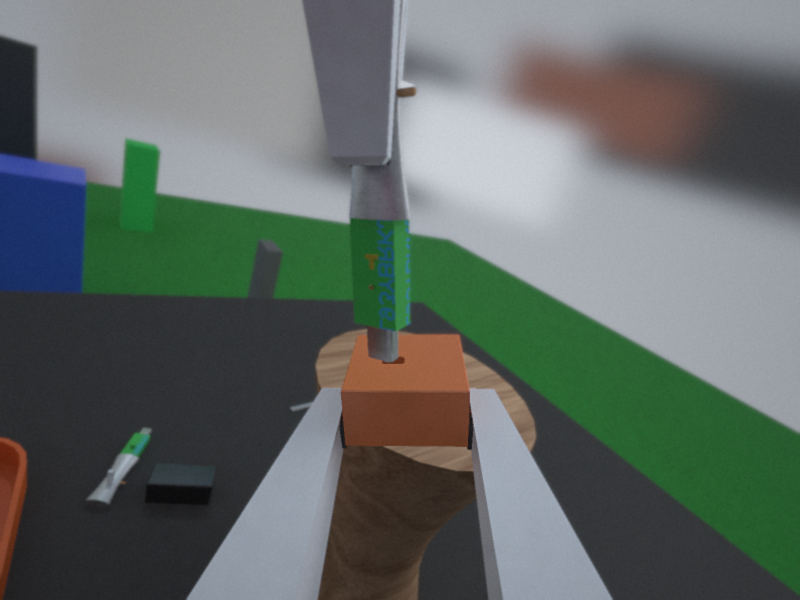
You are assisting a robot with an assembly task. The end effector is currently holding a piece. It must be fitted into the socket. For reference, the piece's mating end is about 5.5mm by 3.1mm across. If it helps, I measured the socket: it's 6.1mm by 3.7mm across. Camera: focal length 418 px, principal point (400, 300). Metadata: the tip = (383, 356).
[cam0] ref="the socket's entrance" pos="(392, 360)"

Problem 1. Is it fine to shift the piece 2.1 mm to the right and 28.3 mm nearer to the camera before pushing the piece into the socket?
Not yet. That move goes the wrong way. Swing the piece's rear end 5.3 degrees nearer to the camera, pivoting on its tip. Turn it 29.5 degrees anticlockwise, as seen from its rear end. Move the piece 2.1 mm to the right and 28.3 mm further from the camera. Then slide it straight in.

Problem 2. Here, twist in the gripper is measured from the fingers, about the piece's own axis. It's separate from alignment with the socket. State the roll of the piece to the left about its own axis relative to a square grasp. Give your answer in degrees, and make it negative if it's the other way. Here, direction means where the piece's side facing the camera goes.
29.5

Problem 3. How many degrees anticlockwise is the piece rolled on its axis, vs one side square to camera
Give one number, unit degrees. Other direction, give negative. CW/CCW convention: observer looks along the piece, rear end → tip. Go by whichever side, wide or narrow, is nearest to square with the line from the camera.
-35.1

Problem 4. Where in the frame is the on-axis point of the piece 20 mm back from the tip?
(380, 248)

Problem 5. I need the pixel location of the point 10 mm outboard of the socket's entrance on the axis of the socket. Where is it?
(391, 325)

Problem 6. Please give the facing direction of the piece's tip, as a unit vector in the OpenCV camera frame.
[0.02, 0.96, 0.29]

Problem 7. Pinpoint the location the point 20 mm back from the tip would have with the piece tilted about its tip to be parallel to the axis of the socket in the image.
(378, 251)

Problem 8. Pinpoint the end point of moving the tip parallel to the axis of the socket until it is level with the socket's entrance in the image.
(386, 432)
